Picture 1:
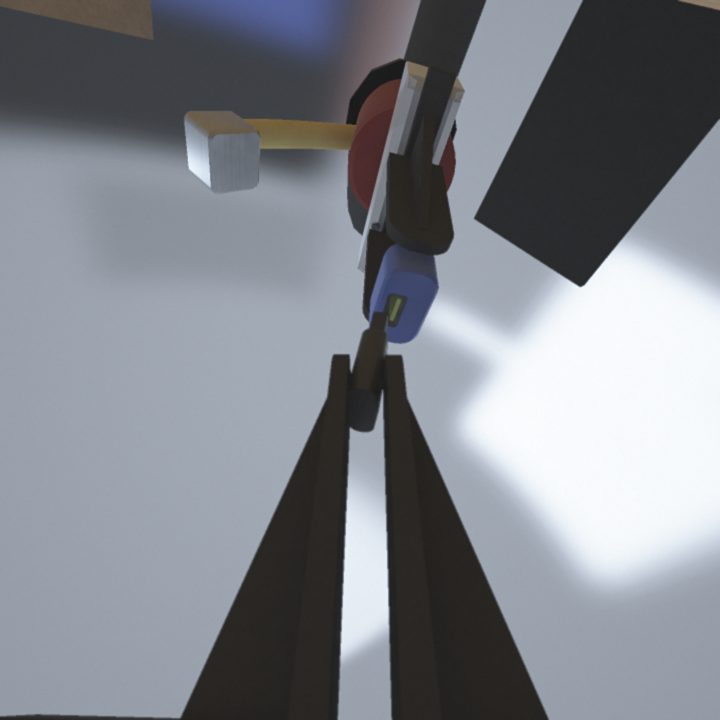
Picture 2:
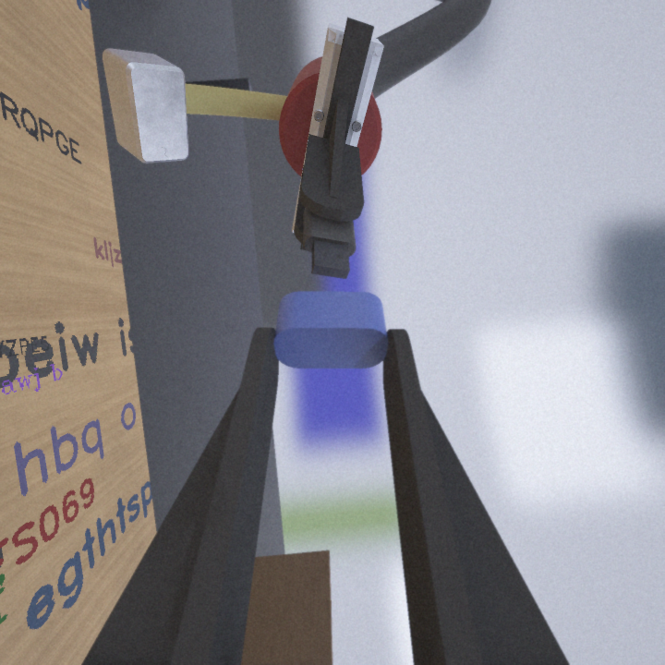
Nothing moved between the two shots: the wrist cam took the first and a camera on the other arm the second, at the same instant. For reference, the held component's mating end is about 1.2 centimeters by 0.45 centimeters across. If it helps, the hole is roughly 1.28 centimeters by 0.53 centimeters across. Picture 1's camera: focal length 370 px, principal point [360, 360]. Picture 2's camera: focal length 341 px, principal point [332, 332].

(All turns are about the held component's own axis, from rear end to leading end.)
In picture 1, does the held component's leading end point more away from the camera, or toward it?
away
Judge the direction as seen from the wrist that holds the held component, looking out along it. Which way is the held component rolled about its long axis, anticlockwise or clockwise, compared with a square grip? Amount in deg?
0°
